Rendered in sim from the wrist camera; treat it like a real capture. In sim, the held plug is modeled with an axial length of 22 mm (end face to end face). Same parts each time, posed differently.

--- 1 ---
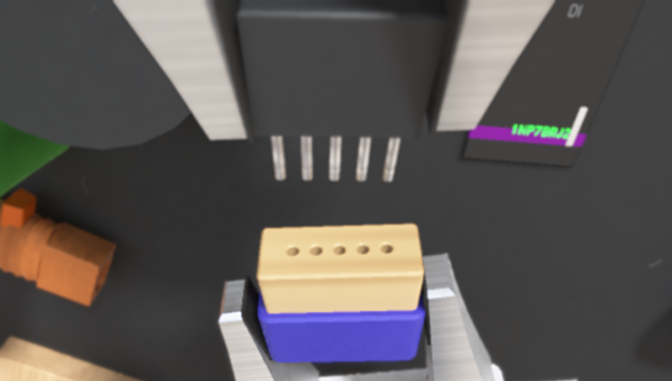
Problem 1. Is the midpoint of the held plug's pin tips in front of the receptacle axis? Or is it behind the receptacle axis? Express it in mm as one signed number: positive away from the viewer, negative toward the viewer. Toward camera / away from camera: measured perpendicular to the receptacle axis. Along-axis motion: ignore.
2.0

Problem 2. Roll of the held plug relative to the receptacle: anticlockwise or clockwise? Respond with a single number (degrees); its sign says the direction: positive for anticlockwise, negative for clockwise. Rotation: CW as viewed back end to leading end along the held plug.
0

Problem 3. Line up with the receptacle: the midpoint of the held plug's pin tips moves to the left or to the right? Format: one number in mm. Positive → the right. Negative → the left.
0.3
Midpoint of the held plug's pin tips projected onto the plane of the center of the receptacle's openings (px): (336, 239)
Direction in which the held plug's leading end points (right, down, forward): [-0.02, 0.50, 0.86]

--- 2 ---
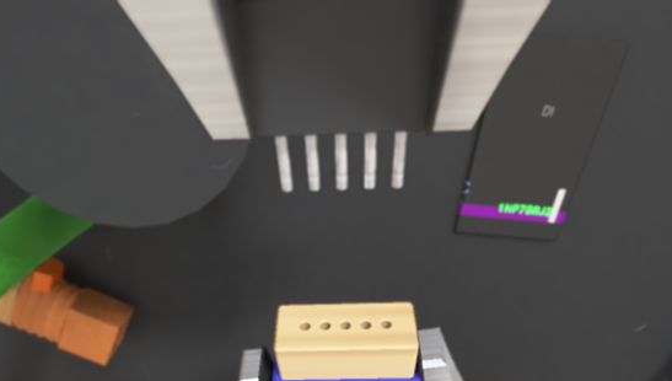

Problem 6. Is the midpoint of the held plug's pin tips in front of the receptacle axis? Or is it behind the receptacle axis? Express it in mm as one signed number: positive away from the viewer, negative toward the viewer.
0.0

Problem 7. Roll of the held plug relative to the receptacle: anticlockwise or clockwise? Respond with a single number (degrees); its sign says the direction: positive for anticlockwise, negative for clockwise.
0

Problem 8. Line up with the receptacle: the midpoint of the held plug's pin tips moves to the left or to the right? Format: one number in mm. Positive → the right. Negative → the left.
0.0
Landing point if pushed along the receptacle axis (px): (345, 324)
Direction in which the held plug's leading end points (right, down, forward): [0.05, 0.68, 0.74]

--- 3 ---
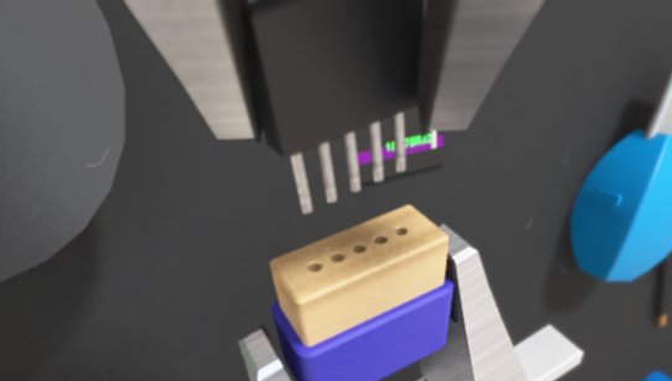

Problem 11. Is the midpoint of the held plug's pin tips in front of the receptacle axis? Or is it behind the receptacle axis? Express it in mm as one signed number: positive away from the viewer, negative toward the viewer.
0.0

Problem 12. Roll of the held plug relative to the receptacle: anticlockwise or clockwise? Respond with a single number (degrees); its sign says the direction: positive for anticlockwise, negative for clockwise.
3

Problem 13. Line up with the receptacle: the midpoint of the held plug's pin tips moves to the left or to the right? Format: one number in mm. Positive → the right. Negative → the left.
0.0
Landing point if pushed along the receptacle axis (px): (359, 248)
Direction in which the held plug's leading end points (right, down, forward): [0.15, 0.73, 0.67]

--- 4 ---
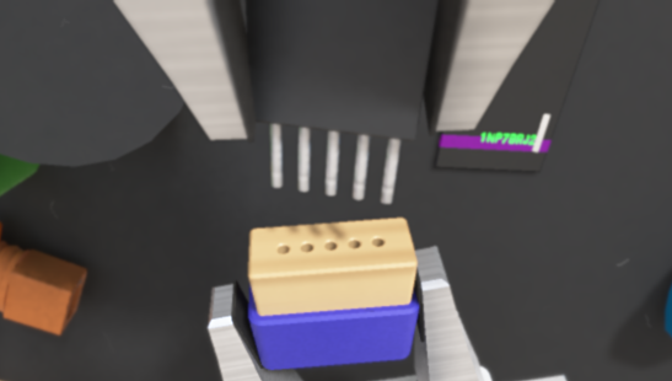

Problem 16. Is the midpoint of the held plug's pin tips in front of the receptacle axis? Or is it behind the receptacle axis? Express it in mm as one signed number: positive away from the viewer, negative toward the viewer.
-2.2

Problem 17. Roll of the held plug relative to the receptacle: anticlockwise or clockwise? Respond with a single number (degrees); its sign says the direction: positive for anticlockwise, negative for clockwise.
-17

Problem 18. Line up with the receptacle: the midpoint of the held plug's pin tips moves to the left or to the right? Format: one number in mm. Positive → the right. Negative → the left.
-0.2
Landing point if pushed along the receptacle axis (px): (332, 256)
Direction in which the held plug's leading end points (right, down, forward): [-0.05, 0.80, 0.60]

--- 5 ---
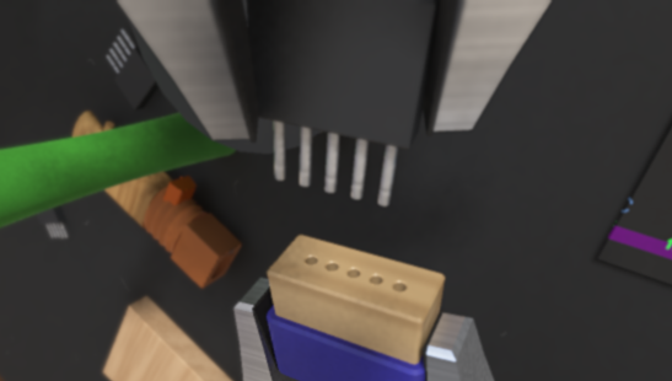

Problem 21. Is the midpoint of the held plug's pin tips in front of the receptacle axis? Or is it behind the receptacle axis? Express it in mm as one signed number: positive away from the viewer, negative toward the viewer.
1.4

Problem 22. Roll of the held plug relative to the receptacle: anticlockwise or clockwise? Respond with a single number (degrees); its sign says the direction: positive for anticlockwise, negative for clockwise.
6

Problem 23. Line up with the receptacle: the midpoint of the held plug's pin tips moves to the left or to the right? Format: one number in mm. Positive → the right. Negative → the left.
2.6
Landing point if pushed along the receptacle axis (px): (335, 266)
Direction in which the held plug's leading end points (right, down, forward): [-0.05, 0.73, 0.68]

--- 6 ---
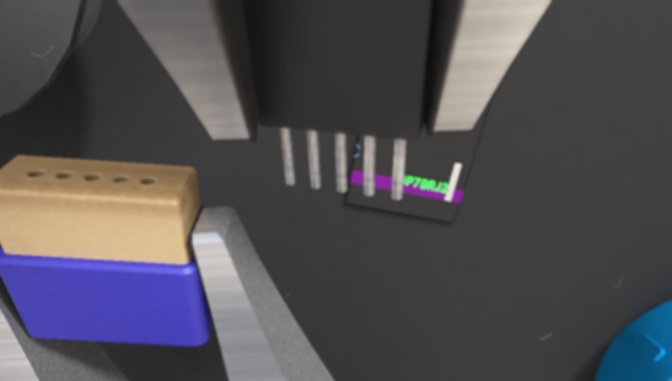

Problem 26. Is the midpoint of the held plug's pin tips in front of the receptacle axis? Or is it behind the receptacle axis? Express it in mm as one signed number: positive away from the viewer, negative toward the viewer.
-8.0

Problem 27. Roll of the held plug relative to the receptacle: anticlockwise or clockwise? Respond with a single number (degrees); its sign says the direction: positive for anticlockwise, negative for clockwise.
-18

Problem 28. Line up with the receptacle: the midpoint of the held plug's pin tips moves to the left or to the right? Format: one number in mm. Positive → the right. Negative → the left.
-30.7
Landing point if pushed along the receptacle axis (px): (341, 196)
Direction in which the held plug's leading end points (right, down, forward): [0.05, 0.73, 0.68]

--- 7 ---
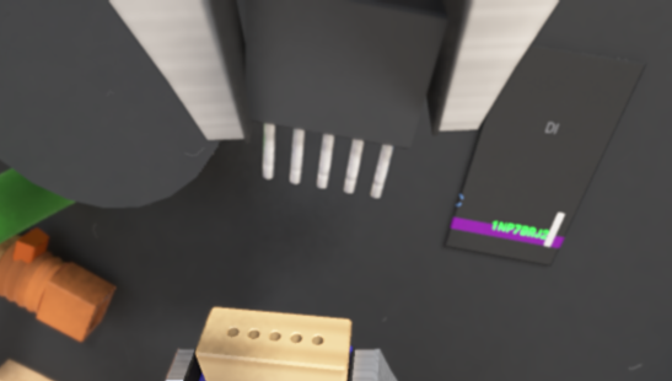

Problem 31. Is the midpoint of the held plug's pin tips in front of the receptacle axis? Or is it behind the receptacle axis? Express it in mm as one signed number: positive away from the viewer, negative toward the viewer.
4.0

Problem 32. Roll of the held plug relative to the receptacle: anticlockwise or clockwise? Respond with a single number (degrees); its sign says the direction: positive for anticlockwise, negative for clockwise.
0

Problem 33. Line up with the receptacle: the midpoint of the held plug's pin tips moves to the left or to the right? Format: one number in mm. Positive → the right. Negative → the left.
-8.4
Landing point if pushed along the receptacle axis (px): (324, 312)
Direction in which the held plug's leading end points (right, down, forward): [-0.12, 0.65, 0.75]

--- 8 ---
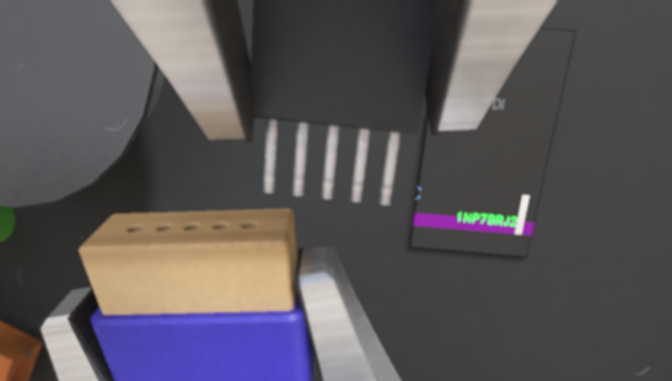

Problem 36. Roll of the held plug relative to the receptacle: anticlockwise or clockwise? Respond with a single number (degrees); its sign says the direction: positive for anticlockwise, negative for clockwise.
-1

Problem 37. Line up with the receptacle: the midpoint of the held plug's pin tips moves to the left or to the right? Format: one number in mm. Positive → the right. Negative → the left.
-16.5
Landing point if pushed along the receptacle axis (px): (327, 216)
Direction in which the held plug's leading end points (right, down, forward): [-0.10, 0.92, 0.38]
